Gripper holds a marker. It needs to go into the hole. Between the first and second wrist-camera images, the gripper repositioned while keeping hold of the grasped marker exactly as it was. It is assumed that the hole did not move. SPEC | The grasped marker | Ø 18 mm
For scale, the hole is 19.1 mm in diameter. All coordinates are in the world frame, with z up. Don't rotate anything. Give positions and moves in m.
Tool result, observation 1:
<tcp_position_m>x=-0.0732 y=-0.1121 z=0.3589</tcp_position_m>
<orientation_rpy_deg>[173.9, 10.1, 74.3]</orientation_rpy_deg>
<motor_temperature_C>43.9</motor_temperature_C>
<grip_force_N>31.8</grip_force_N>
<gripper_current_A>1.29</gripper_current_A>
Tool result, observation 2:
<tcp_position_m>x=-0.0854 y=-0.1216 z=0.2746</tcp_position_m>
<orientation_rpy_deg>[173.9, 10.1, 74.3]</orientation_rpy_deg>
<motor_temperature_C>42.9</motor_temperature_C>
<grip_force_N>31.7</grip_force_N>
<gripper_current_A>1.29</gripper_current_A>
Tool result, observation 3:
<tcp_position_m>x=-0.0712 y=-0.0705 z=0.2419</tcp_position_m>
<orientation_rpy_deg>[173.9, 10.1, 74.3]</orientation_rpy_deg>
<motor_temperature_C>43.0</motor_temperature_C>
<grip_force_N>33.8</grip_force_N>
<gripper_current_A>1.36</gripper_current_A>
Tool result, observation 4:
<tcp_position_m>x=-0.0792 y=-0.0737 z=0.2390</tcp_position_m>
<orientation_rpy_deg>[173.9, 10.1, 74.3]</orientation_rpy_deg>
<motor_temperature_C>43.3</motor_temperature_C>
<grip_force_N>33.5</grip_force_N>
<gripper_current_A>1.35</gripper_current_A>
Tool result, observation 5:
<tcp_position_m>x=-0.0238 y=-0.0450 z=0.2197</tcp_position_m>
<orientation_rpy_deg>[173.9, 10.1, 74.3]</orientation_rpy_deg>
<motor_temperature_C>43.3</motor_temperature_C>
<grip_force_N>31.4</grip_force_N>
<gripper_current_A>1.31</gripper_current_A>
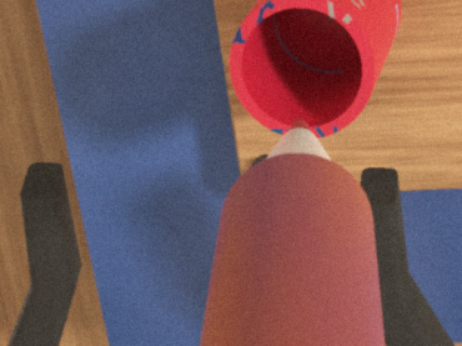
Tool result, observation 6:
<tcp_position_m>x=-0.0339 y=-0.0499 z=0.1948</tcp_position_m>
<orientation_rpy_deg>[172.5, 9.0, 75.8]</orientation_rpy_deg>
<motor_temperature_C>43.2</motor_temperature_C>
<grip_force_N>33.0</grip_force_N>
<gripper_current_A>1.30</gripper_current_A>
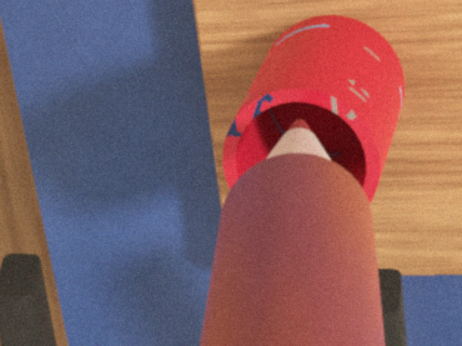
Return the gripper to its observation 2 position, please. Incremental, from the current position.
x=-0.0515 y=-0.0717 z=0.0798

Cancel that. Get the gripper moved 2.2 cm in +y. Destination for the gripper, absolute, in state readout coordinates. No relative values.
x=-0.0339 y=-0.0279 z=0.1948
